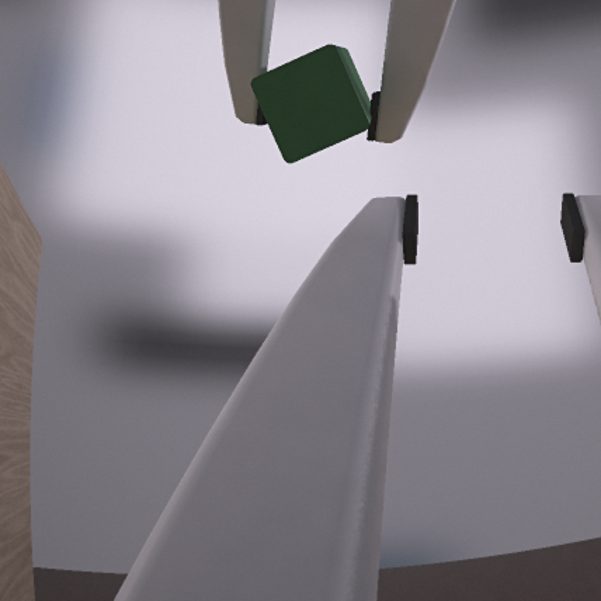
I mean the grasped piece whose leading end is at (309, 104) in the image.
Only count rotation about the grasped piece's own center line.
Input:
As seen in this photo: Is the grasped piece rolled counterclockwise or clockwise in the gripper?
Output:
counterclockwise
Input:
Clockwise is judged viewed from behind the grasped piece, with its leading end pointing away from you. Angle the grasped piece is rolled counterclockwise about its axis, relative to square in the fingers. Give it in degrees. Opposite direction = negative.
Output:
-31
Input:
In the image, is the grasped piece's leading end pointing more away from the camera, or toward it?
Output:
toward
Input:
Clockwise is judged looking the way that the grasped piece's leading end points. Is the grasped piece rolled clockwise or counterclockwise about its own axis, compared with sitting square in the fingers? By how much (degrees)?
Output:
31 deg clockwise
